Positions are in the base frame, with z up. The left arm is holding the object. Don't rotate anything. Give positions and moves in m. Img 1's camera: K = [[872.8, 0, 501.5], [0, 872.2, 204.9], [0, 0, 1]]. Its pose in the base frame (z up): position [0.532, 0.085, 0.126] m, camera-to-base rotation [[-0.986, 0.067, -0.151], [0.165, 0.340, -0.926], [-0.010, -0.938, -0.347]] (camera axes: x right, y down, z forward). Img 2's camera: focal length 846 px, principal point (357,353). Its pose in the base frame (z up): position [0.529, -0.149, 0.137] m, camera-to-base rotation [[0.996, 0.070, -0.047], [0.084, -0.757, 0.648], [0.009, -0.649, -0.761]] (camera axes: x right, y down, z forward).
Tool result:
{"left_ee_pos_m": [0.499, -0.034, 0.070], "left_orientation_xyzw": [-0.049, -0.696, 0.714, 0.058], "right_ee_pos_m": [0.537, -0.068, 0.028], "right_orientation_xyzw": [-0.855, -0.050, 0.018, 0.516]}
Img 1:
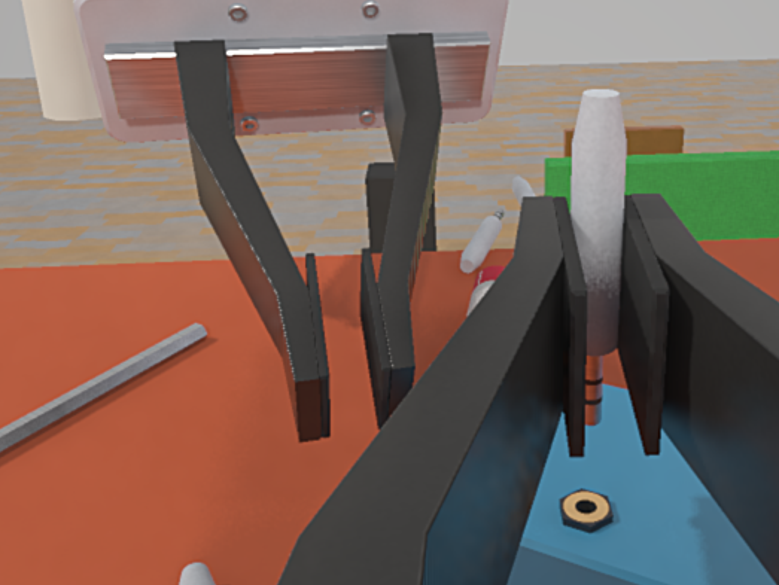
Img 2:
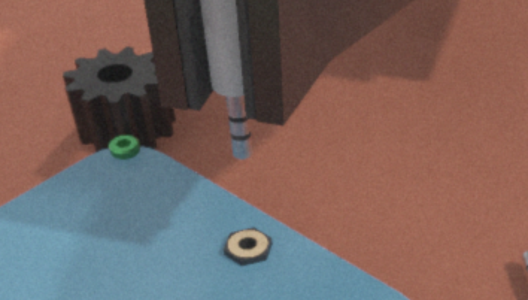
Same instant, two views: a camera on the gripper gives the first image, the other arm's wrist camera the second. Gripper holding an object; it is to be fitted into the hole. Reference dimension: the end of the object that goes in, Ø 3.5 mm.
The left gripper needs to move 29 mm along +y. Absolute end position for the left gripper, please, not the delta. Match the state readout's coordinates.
[0.499, -0.005, 0.070]
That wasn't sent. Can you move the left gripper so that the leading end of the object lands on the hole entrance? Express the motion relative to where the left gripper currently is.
[0.000, -0.003, -0.018]
